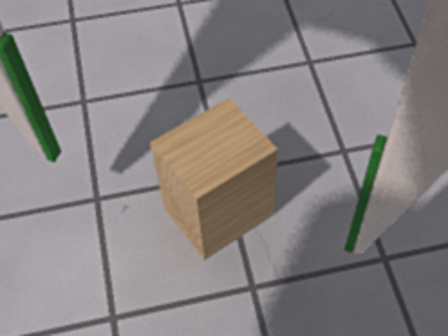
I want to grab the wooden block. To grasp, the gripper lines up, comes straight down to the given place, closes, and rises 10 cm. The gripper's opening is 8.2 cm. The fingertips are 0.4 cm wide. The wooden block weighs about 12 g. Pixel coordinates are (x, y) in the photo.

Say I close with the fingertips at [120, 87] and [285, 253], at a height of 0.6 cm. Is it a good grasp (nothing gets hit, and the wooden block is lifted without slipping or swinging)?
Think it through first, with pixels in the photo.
Way in: clear.
The fingers overlap it by 2.8 cm from their tips.
Width at the pads: 2.1 cm
Once gripped, the pads press on it about 5° from head-on.
Weight: about 12 g
Center of mass: [216, 181], 0.4 cm horizontally from the middle of where it's gripped
The pads can hold that.
Answer: Yes
